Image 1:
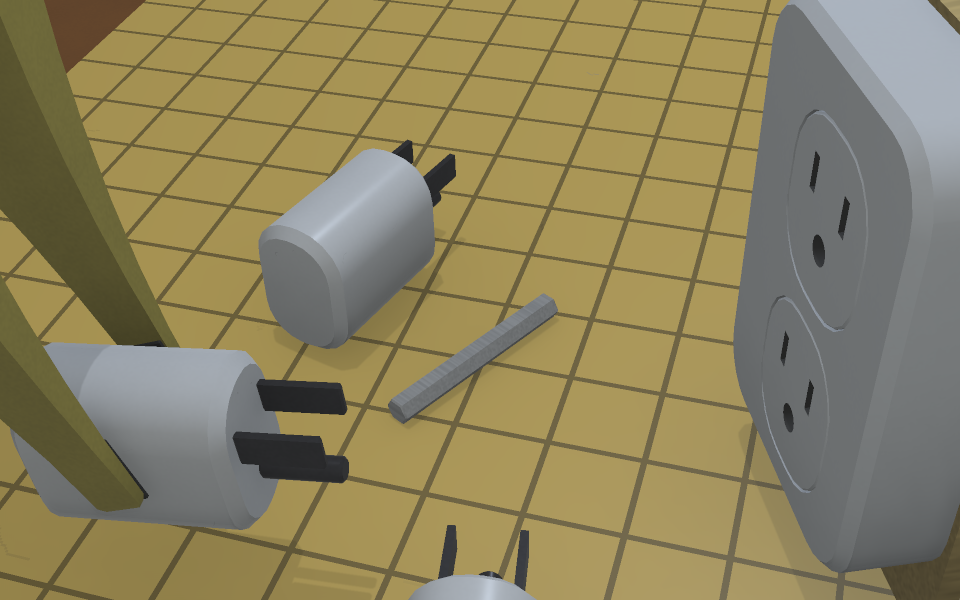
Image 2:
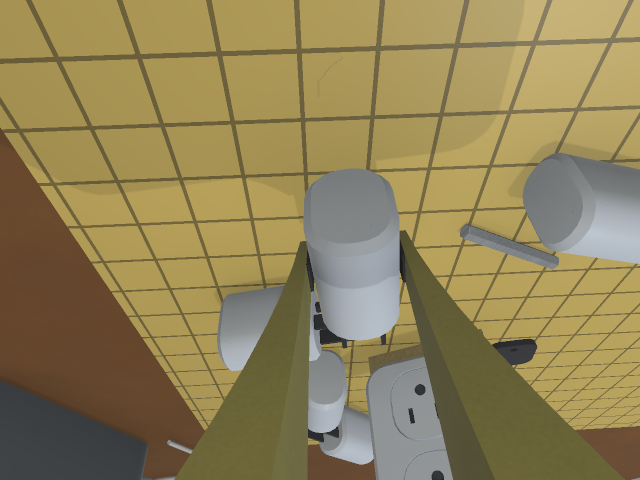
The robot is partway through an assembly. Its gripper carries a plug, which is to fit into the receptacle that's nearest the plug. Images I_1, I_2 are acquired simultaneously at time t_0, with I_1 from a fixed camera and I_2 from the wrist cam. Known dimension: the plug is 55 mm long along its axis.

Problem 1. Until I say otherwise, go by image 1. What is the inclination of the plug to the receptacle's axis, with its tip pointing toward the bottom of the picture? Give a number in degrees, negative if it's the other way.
+10

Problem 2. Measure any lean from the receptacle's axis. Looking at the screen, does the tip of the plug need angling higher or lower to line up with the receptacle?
Higher

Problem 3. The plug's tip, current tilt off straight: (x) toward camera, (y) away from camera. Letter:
x

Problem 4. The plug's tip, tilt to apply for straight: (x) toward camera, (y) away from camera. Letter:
y

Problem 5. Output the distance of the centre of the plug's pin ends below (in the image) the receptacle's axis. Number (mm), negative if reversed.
-0.5

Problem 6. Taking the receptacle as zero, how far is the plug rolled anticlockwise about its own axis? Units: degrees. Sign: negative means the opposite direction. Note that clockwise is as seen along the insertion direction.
0

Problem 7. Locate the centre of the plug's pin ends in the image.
(339, 446)

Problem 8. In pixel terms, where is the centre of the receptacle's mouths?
(792, 394)

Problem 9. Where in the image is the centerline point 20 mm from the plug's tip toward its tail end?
(230, 440)

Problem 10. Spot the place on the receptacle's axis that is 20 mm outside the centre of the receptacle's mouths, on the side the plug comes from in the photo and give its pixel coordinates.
(682, 407)

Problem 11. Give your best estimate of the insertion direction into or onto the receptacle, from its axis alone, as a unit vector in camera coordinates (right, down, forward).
[0.99, -0.11, 0.09]

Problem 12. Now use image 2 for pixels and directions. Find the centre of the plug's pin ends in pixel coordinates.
(362, 325)

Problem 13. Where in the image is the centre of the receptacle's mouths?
(422, 401)

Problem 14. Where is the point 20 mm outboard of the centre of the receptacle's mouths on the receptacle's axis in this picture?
(410, 387)

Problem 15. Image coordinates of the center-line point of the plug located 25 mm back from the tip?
(357, 278)

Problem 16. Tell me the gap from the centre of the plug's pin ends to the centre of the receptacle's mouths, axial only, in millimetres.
80.0

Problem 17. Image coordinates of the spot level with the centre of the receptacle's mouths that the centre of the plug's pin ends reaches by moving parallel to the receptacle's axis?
(424, 400)

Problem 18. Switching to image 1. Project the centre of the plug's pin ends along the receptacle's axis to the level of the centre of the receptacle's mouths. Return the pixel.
(790, 391)

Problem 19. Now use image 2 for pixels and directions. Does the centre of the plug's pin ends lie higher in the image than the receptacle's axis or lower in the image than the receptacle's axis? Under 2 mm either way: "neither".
neither
